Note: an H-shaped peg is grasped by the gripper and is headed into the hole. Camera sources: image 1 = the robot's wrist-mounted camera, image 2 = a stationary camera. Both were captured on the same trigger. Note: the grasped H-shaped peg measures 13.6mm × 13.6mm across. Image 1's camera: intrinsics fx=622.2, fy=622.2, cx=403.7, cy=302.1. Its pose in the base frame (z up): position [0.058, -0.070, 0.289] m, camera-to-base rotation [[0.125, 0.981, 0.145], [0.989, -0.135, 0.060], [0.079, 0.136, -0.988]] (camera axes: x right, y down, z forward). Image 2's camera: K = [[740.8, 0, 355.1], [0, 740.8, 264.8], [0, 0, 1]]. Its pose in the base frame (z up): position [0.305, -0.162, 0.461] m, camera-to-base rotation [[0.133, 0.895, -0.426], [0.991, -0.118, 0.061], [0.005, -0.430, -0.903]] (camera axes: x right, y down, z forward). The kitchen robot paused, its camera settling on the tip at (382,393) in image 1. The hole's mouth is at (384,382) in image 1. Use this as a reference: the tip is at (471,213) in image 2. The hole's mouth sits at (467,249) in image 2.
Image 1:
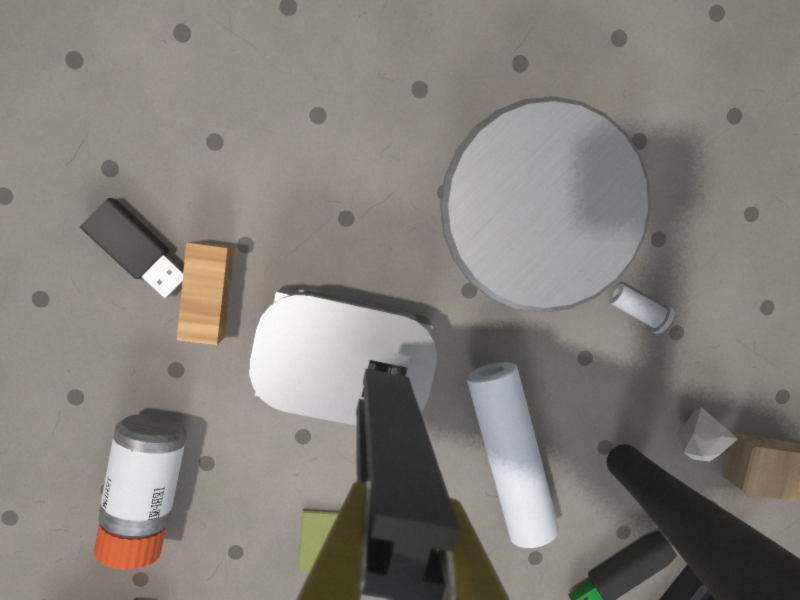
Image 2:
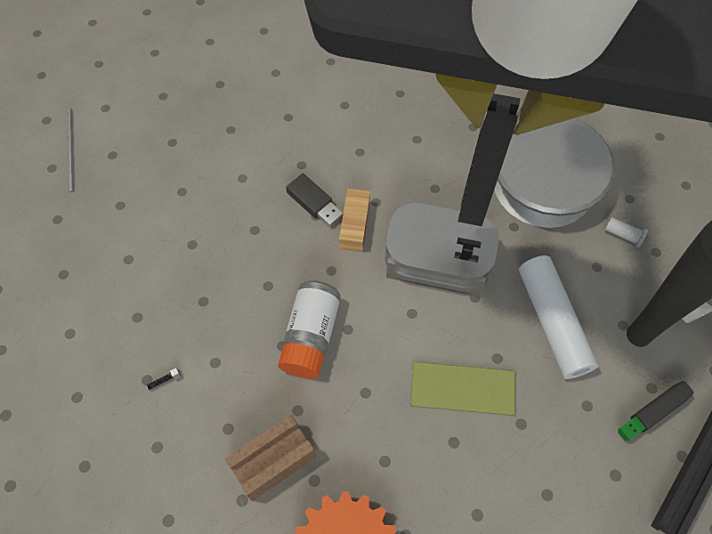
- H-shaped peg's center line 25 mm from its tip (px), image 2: (478,190)
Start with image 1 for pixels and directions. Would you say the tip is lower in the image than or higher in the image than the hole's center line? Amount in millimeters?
5.5 mm higher
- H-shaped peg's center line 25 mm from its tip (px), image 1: (386,419)
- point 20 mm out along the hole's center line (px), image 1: (387,398)
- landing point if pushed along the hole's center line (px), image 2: (463,241)
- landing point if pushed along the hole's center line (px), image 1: (378,367)
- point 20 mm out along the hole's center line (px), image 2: (472,234)
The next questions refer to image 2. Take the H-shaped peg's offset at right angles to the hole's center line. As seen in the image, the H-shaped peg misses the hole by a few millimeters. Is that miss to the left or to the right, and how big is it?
To the left, 3.9 mm
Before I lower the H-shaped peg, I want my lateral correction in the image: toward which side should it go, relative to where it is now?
The right.
